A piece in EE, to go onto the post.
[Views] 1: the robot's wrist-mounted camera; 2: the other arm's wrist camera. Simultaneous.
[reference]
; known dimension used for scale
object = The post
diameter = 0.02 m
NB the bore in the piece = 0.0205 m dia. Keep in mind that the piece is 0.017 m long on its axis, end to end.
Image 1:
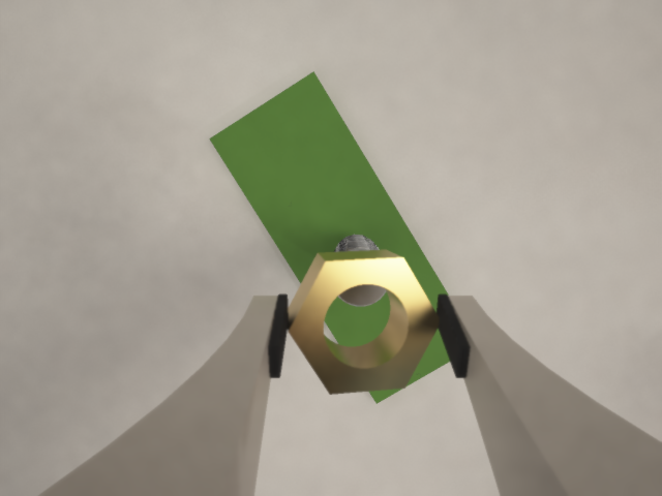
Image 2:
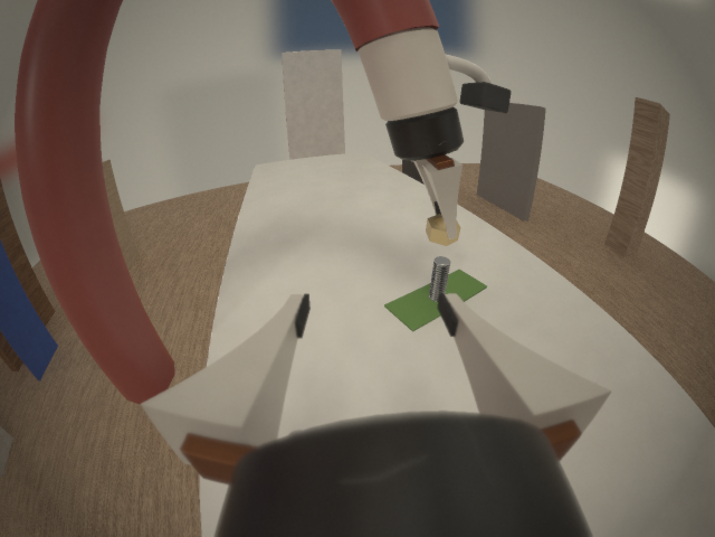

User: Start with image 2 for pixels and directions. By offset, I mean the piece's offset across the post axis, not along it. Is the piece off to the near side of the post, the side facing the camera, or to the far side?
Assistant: far

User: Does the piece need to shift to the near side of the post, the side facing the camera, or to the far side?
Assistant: near

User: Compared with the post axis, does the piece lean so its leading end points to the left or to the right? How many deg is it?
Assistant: Left, 3°

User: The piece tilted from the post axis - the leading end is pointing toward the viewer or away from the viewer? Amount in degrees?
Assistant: Away, 9°

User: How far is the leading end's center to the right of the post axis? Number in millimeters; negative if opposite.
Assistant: -4.4

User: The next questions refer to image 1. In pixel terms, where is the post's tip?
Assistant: (360, 278)

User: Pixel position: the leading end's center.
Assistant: (353, 309)

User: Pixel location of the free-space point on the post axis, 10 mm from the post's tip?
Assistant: (361, 283)

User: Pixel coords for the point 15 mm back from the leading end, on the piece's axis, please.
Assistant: (364, 324)

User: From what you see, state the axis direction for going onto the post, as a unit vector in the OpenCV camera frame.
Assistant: [0.02, -0.11, 0.99]

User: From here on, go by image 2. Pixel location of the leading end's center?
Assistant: (441, 236)

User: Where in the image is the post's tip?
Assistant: (442, 260)

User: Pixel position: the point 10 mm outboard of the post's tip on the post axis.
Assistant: (443, 252)

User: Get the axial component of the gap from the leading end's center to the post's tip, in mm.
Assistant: 28.9 mm

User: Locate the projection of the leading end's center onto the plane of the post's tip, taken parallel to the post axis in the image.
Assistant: (438, 259)

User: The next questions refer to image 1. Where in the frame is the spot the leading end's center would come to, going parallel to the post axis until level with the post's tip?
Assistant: (351, 289)
